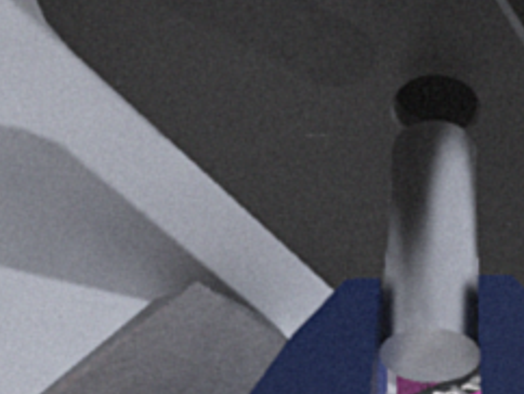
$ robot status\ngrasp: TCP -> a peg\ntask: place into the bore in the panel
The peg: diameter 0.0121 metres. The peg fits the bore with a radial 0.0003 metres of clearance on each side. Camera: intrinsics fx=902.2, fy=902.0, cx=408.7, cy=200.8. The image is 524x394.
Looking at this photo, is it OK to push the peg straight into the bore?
Yes. It's lined up and straight, so slide it straight in.
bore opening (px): [435, 109]
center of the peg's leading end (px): [433, 151]
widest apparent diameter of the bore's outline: 83 px
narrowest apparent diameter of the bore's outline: 61 px
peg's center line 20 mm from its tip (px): [431, 258]
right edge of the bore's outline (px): [476, 109]
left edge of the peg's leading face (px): [392, 150]
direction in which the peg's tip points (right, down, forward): [0.03, -0.74, 0.67]
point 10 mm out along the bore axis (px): [434, 155]
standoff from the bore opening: 9.1 mm
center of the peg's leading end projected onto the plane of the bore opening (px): [434, 108]
